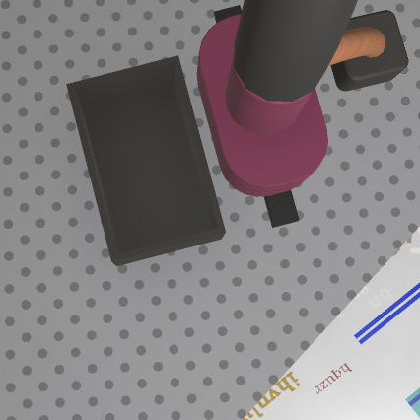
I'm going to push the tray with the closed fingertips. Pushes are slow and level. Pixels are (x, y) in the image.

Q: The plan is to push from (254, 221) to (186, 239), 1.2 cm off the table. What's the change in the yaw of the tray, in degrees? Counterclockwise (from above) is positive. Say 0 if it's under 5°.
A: -25
